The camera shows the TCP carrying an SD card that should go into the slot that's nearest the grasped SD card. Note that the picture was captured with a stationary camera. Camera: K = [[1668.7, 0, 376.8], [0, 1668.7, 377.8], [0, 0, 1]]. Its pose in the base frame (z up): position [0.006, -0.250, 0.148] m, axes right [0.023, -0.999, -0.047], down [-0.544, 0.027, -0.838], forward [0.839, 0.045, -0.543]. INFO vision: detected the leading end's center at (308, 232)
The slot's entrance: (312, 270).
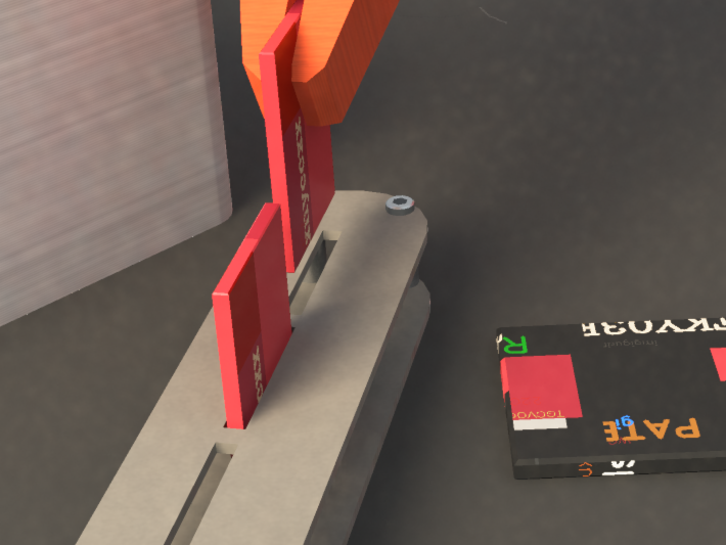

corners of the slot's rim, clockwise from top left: (322, 230), (342, 231), (301, 315), (280, 313)
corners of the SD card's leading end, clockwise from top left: (321, 193), (335, 194), (294, 273), (280, 273)
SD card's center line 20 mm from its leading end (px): (297, 102)
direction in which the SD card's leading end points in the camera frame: [0.05, 0.84, 0.54]
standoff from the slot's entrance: 0.65 cm
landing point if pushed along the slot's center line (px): (311, 272)
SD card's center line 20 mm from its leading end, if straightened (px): (298, 102)

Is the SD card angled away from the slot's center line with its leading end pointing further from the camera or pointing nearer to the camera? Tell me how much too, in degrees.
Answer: 0 degrees

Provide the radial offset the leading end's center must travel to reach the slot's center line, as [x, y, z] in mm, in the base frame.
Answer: [0.4, -0.1, 0.0]

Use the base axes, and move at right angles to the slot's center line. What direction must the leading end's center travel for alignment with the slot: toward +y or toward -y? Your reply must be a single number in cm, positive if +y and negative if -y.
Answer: -0.01

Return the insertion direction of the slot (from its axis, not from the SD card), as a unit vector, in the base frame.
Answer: [0.00, 0.00, -1.00]

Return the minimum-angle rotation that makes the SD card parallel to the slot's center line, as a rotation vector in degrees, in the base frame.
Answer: [0, 0, 0]
